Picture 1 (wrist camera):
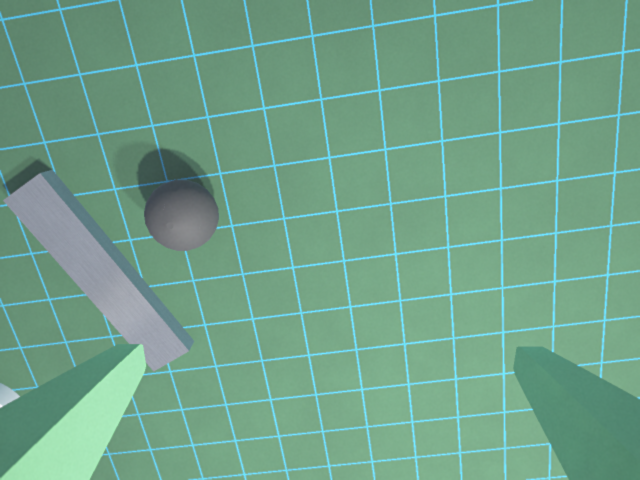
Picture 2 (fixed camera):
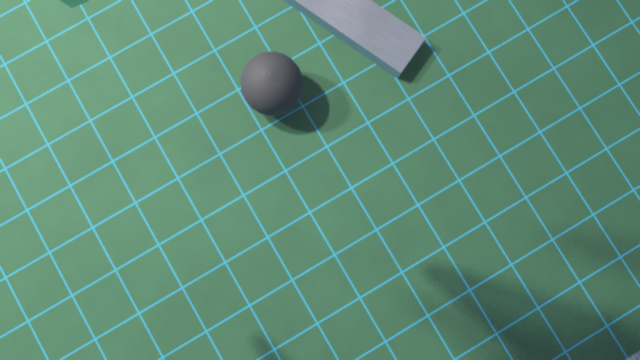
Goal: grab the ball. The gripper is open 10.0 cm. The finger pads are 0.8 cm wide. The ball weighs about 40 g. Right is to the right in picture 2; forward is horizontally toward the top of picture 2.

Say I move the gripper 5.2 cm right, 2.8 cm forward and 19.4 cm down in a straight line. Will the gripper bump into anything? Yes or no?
Yes
